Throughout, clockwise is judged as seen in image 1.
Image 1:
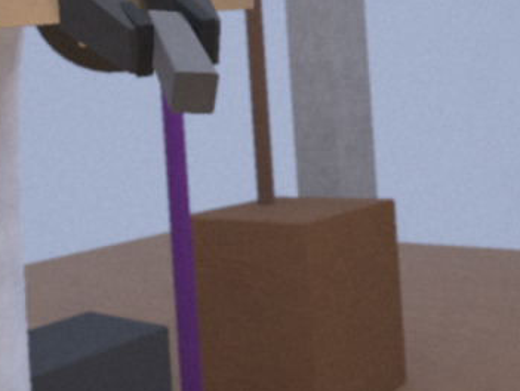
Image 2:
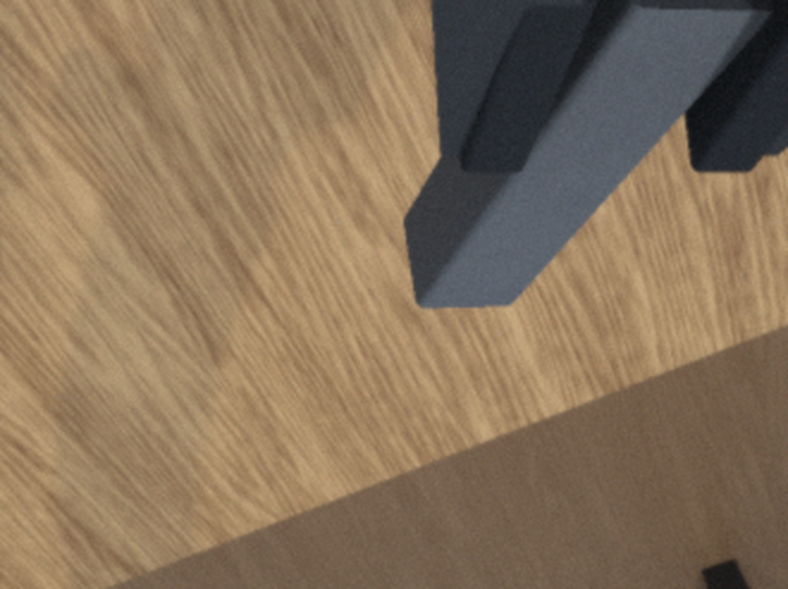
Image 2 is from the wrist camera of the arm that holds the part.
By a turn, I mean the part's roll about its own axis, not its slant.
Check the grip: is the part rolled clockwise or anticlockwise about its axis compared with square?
Clockwise
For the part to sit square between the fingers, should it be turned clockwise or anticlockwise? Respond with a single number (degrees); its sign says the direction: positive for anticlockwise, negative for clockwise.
+6
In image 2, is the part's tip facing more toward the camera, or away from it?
Away
